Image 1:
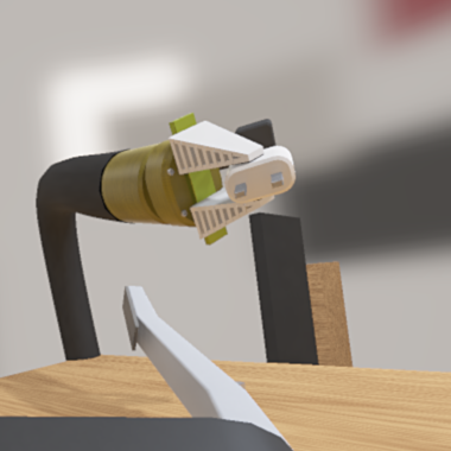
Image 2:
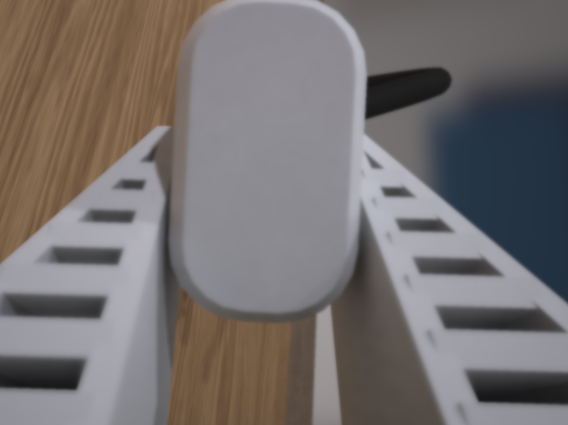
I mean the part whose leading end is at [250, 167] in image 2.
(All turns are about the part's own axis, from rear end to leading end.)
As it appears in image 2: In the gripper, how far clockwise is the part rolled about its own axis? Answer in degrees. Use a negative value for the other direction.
1
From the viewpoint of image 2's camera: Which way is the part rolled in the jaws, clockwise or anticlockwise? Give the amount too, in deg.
Clockwise, 1°
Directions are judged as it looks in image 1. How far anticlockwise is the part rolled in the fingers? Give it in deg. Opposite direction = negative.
1
